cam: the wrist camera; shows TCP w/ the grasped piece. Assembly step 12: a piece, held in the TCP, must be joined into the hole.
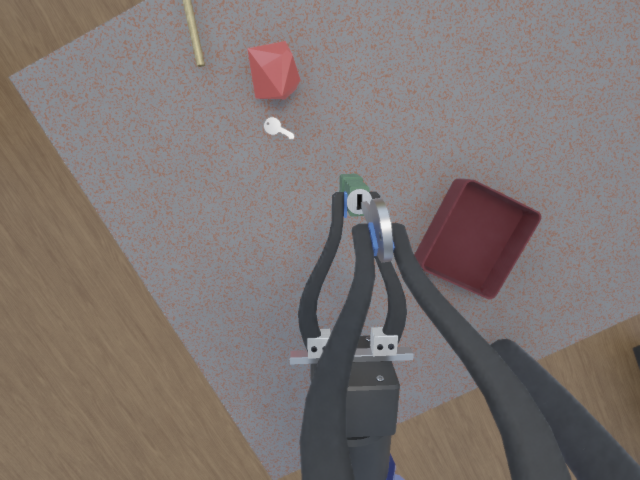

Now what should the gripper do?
Turn the piece 8° clockwise, as seen from its tail end. Then guide it straight in.
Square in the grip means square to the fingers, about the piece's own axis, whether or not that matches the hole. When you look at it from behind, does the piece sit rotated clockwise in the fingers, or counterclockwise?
counterclockwise
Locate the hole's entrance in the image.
(359, 201)
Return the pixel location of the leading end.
(364, 208)
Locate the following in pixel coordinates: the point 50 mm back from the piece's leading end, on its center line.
(384, 235)
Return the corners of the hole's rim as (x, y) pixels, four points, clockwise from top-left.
(357, 193), (362, 193), (362, 209), (356, 209)
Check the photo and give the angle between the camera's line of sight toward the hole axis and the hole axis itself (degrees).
14°
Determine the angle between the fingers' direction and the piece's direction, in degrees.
28°
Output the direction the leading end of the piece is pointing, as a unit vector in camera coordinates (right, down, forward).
[-0.04, -0.30, 0.95]
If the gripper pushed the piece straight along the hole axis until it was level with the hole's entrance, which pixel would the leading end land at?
(359, 201)
